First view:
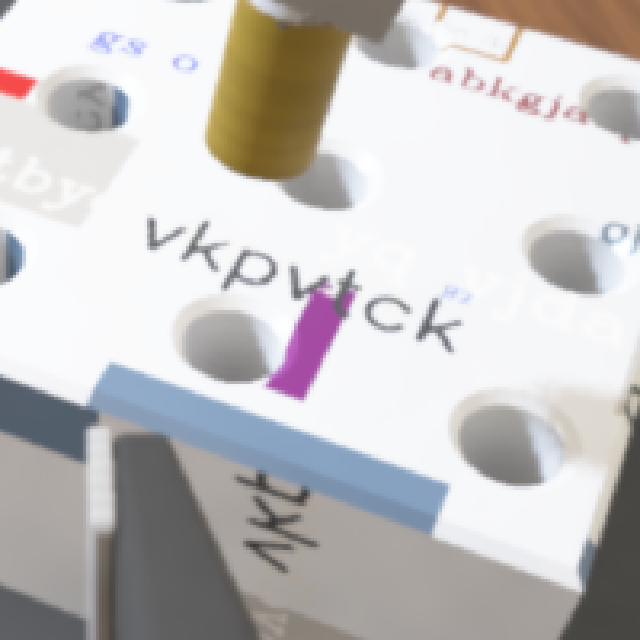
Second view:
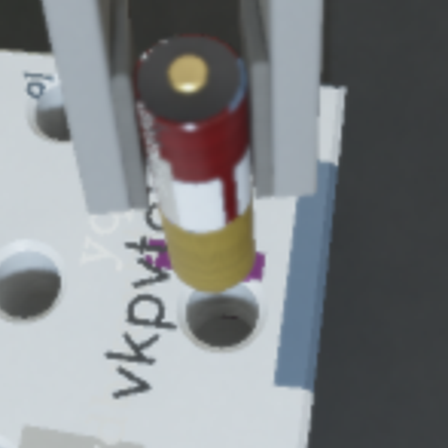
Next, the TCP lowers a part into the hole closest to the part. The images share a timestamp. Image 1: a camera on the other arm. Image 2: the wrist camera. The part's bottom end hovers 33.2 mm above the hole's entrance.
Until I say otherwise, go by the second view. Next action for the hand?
Swing the part's upper end 4 degrees toward the viewer, pivoting on its lower end. Move the part 0.7 mm to the right and 1.3 mm away from the viewer. Then push it straight in.
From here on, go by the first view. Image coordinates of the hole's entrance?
(234, 338)
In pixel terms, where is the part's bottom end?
(258, 146)
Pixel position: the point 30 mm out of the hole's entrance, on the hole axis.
(264, 172)
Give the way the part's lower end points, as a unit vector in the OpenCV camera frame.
[-0.12, 0.64, 0.76]
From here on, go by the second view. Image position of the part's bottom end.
(212, 254)
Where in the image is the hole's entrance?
(221, 309)
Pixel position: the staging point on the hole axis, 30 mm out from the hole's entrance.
(217, 253)
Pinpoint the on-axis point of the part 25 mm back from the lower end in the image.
(202, 179)
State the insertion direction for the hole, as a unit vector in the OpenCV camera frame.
[0.01, 0.47, 0.88]
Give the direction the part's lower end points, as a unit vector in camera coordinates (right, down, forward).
[0.03, 0.53, 0.85]
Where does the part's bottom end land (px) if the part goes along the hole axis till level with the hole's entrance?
(218, 315)
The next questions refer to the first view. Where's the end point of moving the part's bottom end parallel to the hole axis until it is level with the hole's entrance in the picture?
(226, 332)
